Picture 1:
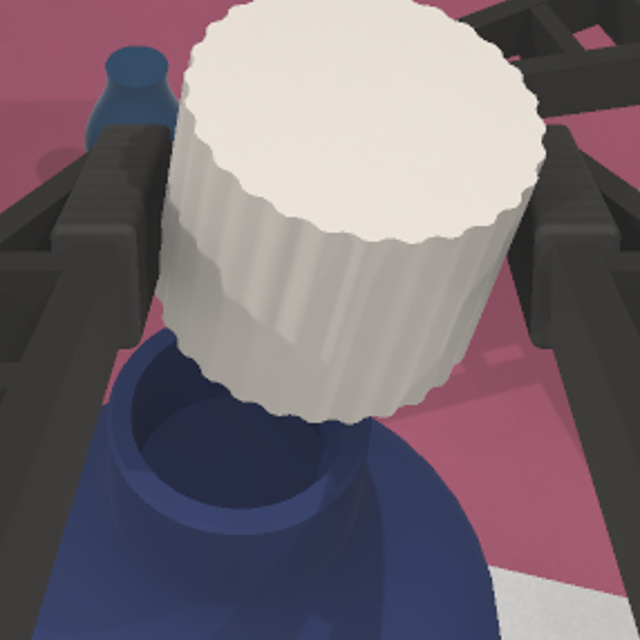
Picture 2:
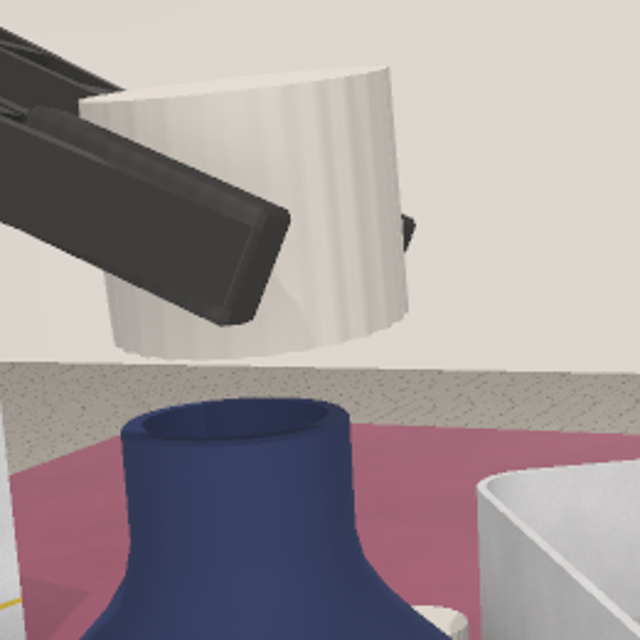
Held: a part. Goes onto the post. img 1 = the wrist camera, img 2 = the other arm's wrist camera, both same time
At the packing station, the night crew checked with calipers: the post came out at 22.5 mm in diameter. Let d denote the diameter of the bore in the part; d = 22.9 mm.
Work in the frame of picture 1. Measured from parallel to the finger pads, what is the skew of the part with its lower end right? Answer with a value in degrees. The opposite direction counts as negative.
-11

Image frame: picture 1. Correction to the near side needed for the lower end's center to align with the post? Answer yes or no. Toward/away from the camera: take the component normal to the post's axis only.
yes

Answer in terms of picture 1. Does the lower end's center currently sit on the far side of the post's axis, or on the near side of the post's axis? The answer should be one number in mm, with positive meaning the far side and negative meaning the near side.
6.1

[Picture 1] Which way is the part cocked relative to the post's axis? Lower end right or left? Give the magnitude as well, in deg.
left, 6°

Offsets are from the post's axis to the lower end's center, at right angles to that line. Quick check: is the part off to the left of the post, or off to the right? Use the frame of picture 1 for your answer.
It's off to the right.

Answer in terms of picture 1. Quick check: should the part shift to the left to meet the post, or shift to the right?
It should shift to the left.
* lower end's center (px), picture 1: [316, 283]
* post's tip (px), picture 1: [240, 410]
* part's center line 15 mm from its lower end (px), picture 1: [351, 159]
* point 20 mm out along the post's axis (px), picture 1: [251, 255]
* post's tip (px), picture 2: [235, 417]
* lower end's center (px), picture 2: [261, 322]
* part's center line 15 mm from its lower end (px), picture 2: [242, 155]
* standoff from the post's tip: 10.1 mm
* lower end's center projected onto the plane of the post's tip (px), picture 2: [268, 430]
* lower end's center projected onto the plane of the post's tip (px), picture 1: [307, 357]
